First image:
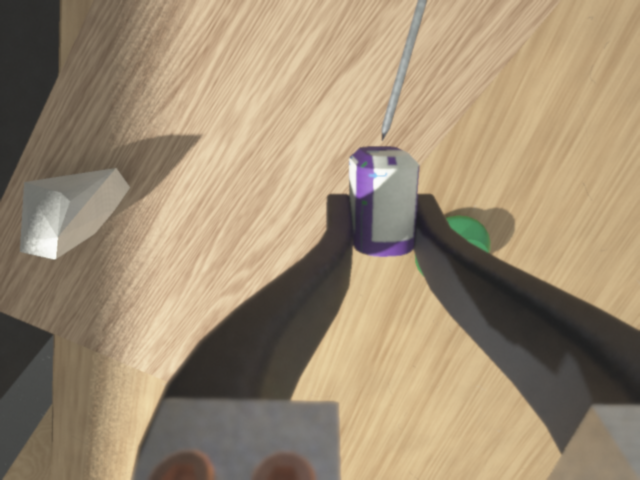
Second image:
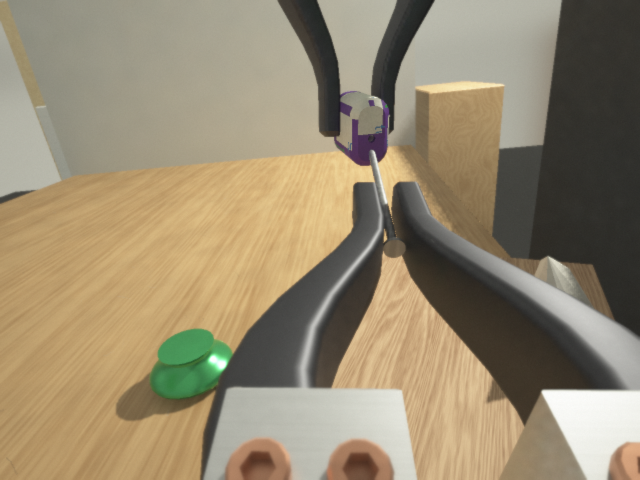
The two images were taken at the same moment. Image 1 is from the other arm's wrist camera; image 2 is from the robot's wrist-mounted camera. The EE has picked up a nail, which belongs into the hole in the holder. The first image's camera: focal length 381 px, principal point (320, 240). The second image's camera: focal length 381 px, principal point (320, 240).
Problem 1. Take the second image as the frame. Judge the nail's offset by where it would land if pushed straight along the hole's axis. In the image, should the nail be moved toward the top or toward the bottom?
Top

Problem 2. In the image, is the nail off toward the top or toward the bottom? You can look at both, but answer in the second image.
Bottom

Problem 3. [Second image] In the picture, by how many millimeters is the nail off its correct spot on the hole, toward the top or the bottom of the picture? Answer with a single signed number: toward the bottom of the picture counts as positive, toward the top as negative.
+3.4 mm

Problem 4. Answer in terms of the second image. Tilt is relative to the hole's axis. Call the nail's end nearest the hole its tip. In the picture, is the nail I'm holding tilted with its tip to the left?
No

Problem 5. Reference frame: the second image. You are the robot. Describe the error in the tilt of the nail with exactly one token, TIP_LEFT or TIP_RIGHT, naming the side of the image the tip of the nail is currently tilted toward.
TIP_RIGHT

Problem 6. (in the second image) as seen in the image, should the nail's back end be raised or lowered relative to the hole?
it should be raised.

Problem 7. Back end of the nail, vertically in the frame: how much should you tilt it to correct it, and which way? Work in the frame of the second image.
6.4°, up

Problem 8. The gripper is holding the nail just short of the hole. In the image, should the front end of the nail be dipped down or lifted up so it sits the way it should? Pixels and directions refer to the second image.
down

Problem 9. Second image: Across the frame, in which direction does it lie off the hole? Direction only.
left

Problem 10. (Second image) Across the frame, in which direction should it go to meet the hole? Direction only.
right

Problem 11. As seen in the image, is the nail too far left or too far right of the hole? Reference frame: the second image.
Too far left
